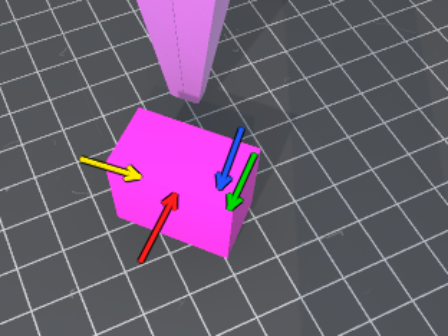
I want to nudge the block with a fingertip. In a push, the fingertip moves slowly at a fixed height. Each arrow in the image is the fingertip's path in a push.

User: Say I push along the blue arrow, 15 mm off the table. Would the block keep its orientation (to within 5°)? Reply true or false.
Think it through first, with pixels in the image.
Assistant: The push goes from (241, 129) to (220, 187).
In the image, it goes mostly down.
The center of mass is at (184, 185). Projected to the push's height, it's at (184, 190).
The push's line passes right of the center of mass.
Pushing down, right of the center of mass, turns it clockwise.
Answer: false
